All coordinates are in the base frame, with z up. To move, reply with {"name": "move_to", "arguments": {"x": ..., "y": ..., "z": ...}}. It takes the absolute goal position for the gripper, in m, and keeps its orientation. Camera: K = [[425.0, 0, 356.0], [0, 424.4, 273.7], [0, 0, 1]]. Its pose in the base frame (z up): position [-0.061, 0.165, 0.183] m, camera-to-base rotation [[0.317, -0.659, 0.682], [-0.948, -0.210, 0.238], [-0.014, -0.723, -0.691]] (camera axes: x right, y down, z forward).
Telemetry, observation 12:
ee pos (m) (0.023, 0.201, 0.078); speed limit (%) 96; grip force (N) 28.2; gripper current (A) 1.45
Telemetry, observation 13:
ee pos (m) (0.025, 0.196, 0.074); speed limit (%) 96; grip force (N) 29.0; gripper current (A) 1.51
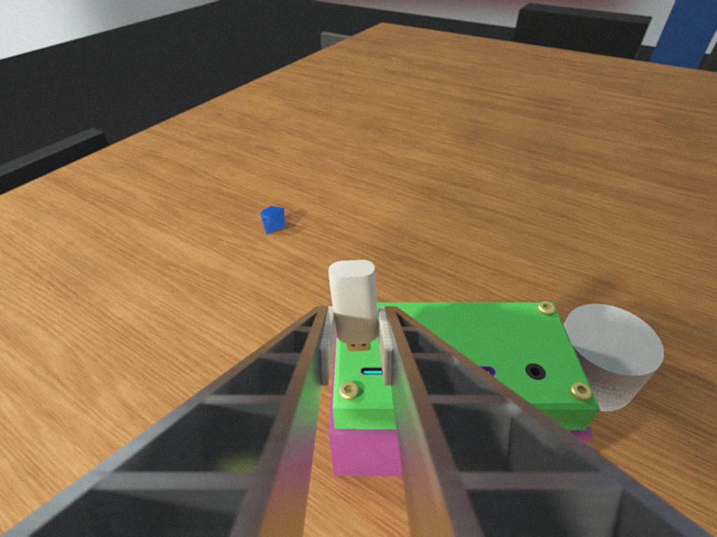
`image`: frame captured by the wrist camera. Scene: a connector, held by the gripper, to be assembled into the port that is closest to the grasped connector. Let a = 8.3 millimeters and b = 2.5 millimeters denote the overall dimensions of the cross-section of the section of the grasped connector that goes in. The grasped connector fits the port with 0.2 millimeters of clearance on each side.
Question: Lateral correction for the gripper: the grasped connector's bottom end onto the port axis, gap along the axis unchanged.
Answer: {"name": "move_to", "arguments": {"x": 0.026, "y": 0.191, "z": 0.074}}
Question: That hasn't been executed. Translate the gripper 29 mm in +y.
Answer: {"name": "move_to", "arguments": {"x": 0.025, "y": 0.225, "z": 0.074}}
